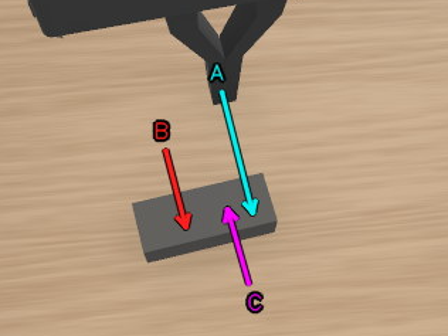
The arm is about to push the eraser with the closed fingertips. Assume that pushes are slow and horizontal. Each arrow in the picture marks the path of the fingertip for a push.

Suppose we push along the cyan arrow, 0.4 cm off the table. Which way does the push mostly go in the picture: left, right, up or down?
down

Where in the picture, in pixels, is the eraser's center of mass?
(204, 218)

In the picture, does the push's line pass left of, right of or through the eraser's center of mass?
Right of it

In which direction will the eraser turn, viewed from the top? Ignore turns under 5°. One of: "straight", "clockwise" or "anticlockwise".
clockwise
